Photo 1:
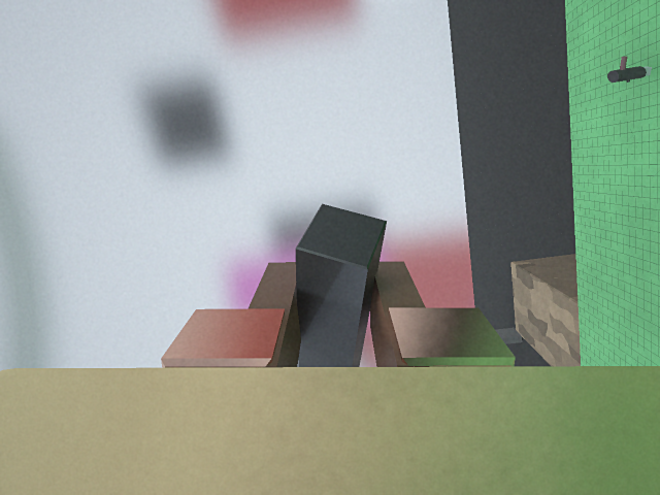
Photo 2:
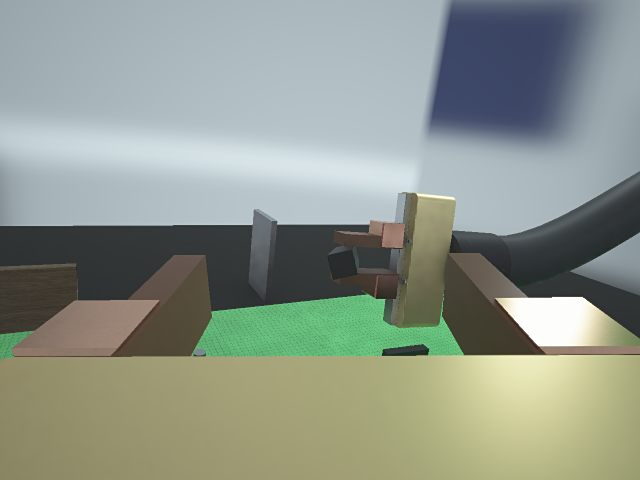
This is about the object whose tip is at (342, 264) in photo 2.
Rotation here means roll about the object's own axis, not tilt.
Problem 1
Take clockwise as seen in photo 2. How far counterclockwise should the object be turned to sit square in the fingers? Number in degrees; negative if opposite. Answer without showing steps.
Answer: -20
